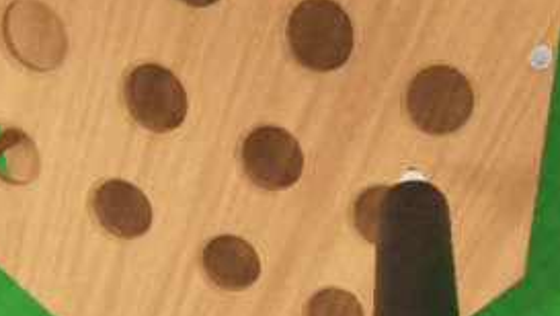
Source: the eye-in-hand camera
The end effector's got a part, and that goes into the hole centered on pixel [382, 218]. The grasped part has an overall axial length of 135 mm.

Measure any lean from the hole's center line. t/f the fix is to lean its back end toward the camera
true
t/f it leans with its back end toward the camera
false
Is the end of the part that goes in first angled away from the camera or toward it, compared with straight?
toward
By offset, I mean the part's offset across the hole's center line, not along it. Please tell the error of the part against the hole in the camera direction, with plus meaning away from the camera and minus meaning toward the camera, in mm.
-17.2 mm
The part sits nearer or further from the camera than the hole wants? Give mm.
Nearer, 17.2 mm.
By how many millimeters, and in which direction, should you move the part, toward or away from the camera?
17.2 mm away from the camera
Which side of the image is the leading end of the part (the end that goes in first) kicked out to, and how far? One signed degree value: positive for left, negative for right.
8°
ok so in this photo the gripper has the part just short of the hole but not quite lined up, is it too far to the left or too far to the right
too far to the right
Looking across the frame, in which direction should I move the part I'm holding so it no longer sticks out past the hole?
To the left.
